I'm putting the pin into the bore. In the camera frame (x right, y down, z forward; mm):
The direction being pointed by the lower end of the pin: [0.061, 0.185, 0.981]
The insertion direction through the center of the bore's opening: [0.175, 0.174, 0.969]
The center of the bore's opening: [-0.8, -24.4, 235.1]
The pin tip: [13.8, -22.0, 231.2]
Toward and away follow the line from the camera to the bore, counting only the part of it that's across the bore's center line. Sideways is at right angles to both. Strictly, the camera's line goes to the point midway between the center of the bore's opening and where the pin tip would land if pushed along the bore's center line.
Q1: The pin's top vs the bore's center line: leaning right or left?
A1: Right
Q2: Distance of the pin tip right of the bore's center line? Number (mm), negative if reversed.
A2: 12
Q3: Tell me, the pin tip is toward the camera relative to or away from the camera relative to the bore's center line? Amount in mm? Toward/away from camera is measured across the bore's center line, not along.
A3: 10 mm toward
